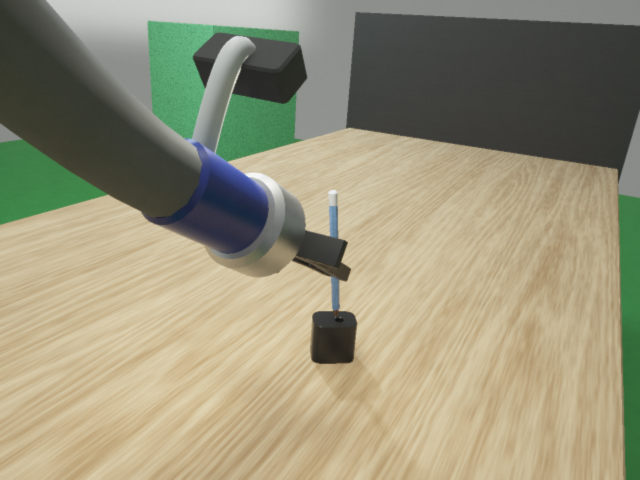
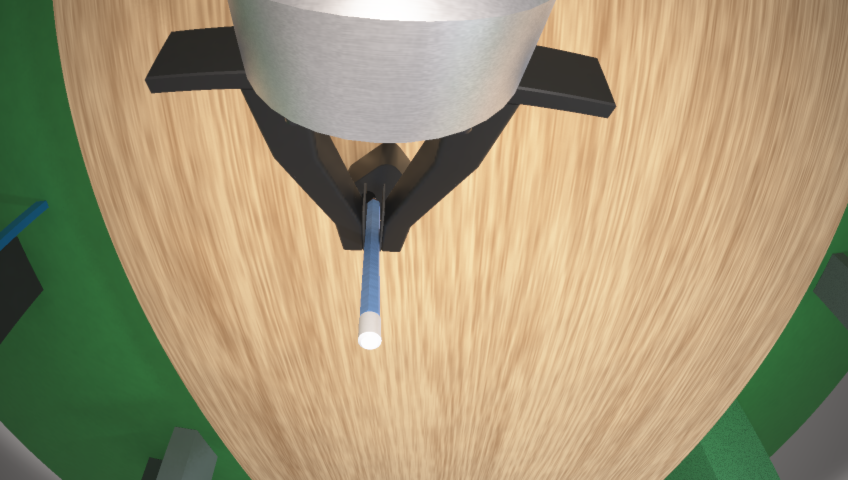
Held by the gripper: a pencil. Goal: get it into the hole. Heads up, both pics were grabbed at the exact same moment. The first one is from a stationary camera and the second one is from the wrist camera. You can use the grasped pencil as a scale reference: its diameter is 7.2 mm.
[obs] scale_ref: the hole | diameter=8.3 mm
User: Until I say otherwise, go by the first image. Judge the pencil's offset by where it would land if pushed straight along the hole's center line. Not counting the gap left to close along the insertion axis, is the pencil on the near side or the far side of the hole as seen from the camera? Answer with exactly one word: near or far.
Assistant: far
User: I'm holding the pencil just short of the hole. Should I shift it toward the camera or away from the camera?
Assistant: I should shift it toward the camera.
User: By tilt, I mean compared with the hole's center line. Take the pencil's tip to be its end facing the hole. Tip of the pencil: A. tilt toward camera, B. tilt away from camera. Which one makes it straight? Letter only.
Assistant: A
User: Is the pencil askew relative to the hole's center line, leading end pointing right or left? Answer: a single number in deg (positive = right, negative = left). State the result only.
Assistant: 5.3
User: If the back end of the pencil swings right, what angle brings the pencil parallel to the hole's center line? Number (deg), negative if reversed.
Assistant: 5.3
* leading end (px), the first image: (336, 318)
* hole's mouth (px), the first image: (339, 319)
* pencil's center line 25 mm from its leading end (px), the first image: (335, 295)
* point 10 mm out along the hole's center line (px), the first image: (340, 310)
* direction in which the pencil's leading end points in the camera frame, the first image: [0.03, 0.90, 0.43]
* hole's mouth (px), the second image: (368, 197)
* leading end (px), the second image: (374, 197)
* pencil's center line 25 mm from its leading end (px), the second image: (373, 215)
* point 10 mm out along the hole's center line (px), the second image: (366, 205)
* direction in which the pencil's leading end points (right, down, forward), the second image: [-0.10, -0.44, 0.89]
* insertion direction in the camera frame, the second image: [-0.05, -0.53, 0.85]
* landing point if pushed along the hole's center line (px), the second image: (374, 197)
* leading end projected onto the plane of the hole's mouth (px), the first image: (336, 318)
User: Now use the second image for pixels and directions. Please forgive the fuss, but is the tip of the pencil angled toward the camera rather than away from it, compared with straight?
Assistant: No
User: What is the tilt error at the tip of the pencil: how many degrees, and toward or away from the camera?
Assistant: 6.5° away from the camera
